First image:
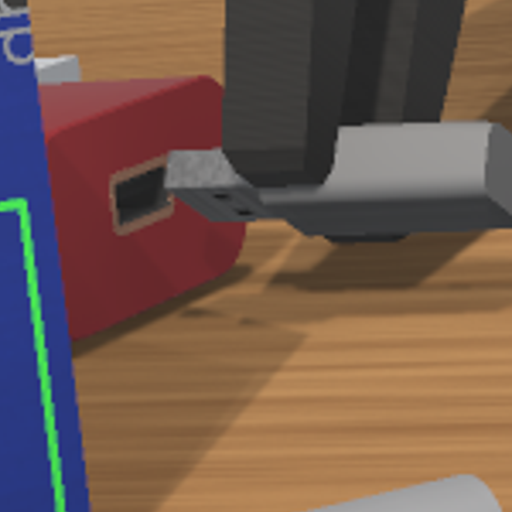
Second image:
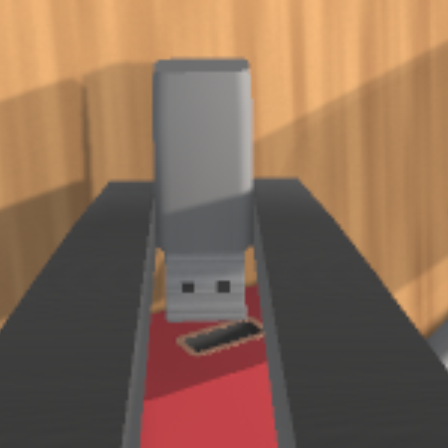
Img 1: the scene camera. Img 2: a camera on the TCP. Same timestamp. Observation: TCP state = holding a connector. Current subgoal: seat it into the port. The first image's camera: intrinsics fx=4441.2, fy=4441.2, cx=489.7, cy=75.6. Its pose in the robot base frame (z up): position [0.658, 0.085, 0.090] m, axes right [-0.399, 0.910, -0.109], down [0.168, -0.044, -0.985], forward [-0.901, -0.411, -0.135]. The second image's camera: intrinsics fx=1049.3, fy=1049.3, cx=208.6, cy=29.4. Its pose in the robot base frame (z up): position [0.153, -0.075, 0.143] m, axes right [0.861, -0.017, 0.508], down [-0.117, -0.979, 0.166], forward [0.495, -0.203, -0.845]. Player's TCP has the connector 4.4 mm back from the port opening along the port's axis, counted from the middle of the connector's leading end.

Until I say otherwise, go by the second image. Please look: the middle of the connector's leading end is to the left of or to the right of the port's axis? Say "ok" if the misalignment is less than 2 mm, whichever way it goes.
left
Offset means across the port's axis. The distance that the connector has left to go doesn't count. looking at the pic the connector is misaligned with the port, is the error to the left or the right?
to the left
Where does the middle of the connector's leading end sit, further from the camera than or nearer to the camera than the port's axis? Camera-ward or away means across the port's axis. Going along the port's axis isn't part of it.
nearer
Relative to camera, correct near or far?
Far
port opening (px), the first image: [142, 195]
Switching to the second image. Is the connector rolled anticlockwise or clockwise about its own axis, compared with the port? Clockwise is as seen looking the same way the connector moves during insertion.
clockwise
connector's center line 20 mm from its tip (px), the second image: [203, 191]
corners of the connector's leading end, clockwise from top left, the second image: [167, 309], [244, 307], [245, 321], [166, 322]
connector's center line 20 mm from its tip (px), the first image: [350, 181]
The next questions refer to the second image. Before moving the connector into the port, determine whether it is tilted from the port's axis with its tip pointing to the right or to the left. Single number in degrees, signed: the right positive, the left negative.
0.0
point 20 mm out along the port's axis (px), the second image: [221, 214]
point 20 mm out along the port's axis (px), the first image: [302, 189]
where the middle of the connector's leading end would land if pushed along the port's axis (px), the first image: [155, 188]
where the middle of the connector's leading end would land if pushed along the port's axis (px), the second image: [206, 341]
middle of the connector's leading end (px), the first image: [190, 187]
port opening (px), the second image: [223, 335]
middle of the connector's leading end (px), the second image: [206, 315]
